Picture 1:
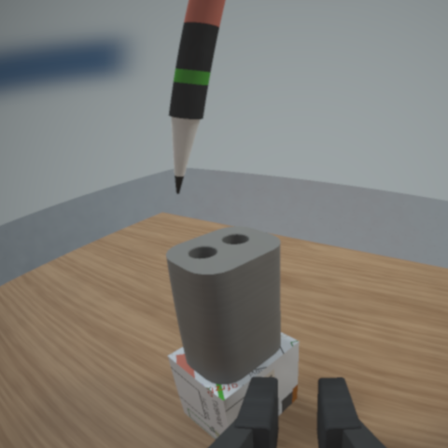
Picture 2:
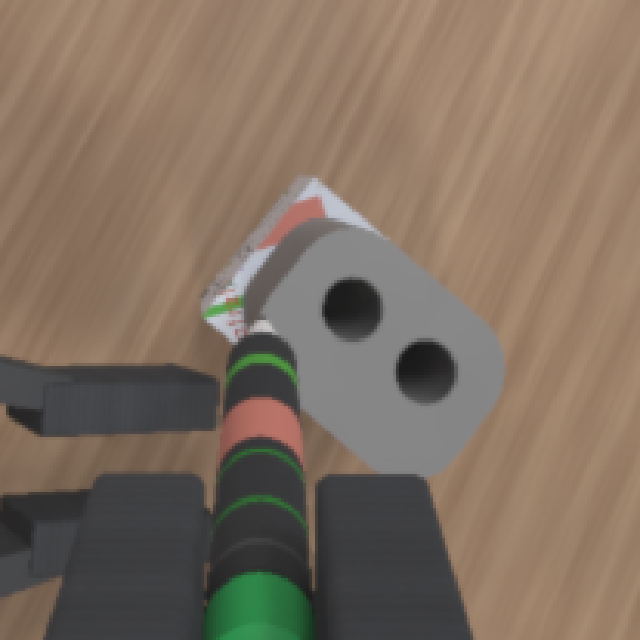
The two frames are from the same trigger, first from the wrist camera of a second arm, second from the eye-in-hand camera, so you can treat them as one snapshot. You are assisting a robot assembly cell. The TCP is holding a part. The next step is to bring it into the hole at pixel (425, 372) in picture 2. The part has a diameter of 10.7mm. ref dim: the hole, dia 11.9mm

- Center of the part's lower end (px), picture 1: (177, 193)
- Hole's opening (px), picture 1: (235, 238)
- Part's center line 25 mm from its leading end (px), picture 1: (186, 116)
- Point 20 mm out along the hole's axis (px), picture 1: (233, 194)
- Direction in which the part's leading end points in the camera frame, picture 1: [-0.21, 0.88, 0.42]
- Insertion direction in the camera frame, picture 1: [-0.03, 0.92, 0.39]
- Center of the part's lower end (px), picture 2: (261, 318)
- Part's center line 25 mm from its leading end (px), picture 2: (261, 367)
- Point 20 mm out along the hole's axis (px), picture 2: (446, 389)
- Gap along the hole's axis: 0.0295 m
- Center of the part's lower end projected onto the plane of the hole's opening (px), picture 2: (253, 301)
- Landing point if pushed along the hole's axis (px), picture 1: (186, 274)
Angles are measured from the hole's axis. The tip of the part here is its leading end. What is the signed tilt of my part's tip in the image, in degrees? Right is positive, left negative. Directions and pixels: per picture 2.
3°
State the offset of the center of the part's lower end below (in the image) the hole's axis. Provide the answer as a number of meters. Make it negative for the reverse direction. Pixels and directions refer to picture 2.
-0.0134
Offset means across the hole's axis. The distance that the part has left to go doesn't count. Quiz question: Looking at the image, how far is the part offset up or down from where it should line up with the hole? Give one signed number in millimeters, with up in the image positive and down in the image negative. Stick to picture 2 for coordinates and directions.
+13.4 mm
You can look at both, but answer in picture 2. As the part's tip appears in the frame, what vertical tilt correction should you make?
Tip tilted down
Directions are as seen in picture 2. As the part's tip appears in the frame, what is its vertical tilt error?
Tip tilted up
